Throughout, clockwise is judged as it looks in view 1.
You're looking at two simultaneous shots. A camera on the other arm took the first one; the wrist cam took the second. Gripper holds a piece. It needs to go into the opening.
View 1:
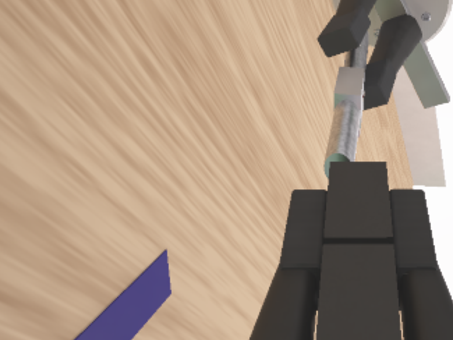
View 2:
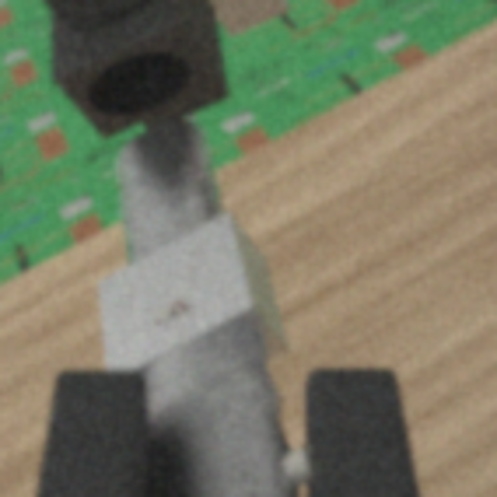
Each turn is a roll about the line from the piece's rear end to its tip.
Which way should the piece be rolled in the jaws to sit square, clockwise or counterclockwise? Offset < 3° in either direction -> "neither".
counterclockwise

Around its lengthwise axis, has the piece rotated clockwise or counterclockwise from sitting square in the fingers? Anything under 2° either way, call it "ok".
clockwise
